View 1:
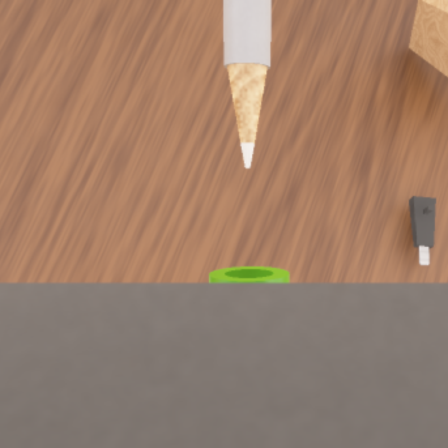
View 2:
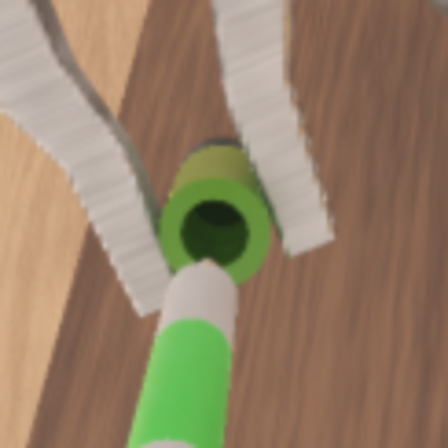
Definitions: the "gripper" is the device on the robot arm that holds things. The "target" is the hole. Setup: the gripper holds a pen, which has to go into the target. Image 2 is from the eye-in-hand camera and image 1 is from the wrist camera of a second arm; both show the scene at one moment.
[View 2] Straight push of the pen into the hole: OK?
Yes. It's lined up and straight, so guide it straight in.
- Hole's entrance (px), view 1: (249, 273)
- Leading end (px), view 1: (247, 167)
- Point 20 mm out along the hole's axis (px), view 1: (247, 177)
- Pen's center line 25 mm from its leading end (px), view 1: (247, 36)
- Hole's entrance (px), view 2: (214, 234)
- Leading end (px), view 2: (208, 262)
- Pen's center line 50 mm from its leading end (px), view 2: (190, 366)
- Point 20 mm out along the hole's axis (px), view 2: (209, 259)
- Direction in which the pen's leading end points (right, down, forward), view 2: [-0.01, -0.43, 0.90]
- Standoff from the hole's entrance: 22.0 mm
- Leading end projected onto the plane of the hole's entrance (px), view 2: (214, 234)
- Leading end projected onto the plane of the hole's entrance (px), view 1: (249, 273)
